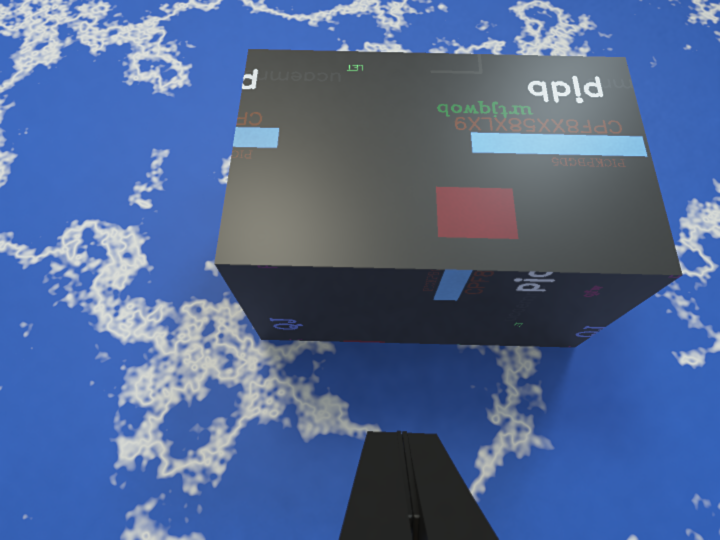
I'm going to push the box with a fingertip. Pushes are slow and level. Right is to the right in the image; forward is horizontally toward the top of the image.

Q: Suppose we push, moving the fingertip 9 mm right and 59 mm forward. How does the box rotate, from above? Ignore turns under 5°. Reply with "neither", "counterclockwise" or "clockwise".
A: neither

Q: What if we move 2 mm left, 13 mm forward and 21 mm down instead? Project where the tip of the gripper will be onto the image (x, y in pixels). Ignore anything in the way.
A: (387, 405)
